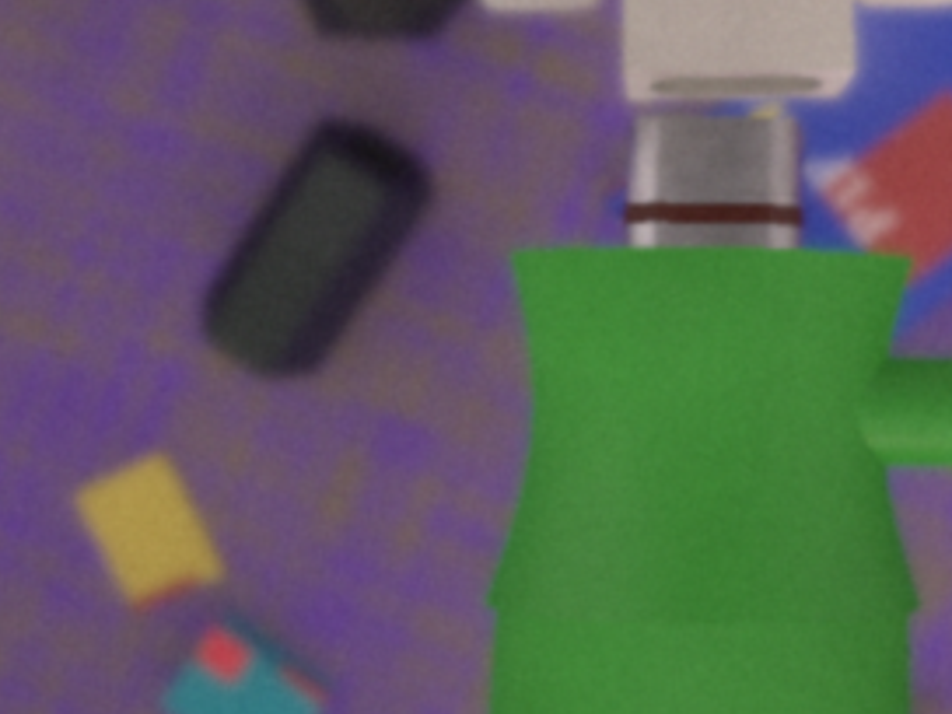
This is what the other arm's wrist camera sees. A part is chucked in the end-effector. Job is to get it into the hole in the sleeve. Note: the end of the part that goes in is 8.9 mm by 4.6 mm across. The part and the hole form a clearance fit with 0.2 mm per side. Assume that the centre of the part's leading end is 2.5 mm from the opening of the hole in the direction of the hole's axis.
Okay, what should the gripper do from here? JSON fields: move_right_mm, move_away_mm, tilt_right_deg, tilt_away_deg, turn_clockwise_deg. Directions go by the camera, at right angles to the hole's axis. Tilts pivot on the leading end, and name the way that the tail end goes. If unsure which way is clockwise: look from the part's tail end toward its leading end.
{"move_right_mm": 1.1, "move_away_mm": 3.4, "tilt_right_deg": 2, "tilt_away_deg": 0, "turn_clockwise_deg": 3}
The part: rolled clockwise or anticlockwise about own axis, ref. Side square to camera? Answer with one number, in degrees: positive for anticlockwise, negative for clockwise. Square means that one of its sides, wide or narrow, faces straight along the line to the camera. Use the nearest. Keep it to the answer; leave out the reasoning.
1
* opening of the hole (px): (736, 85)
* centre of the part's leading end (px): (715, 122)
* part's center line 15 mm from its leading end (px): (707, 441)
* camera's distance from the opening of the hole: 7.2 cm
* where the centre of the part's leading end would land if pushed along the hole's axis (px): (714, 73)
